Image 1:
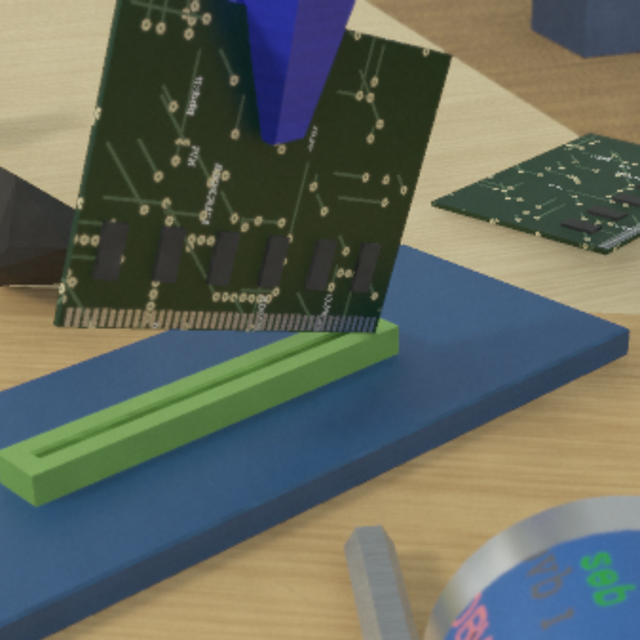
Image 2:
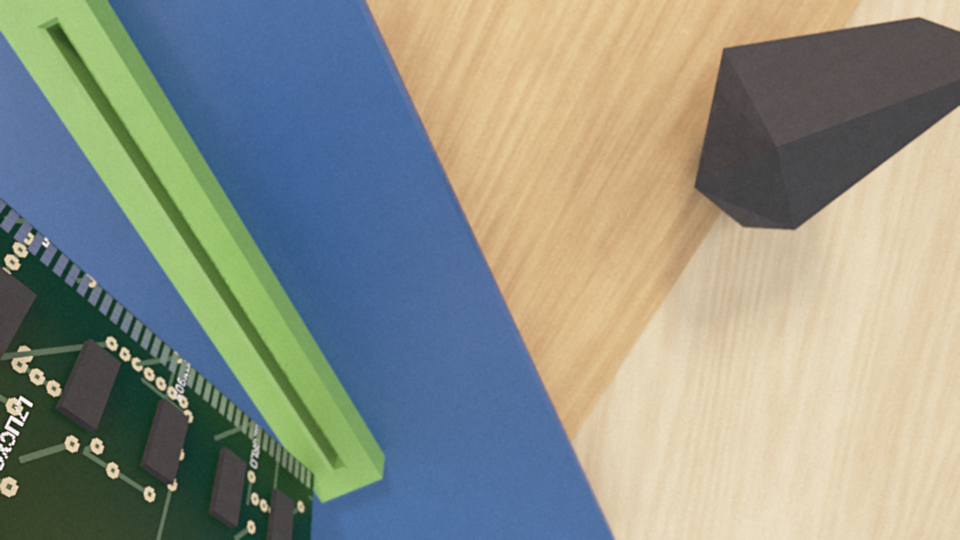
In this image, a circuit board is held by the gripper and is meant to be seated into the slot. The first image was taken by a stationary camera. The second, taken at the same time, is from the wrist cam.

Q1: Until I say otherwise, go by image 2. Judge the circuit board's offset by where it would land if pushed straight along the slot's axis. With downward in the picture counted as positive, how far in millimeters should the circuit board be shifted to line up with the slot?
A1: -3.5 mm

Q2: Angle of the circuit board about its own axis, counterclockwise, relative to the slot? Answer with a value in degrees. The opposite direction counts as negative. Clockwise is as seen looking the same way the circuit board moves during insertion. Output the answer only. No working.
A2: 1

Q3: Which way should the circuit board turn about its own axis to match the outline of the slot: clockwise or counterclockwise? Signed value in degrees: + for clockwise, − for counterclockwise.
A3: 1

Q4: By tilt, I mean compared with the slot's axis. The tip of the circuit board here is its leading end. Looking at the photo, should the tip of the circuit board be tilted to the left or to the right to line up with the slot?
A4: To the right.

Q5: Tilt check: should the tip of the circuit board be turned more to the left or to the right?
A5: right

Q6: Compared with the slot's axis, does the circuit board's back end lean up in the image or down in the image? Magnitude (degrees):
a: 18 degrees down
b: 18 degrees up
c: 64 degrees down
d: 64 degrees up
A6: a
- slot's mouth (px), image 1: [212, 384]
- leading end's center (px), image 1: [230, 329]
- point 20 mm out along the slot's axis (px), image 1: [206, 297]
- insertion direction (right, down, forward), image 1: [0.01, 0.84, 0.54]
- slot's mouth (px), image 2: [215, 280]
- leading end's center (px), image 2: [154, 338]
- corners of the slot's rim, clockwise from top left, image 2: [49, 39], [62, 32], [340, 462], [329, 466]
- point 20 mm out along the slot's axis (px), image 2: [170, 333]
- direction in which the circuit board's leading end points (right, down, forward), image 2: [-0.14, -0.64, 0.76]
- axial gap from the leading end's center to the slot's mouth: 14.3 mm
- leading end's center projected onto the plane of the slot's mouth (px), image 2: [188, 299]
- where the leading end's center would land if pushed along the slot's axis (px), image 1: [234, 391]
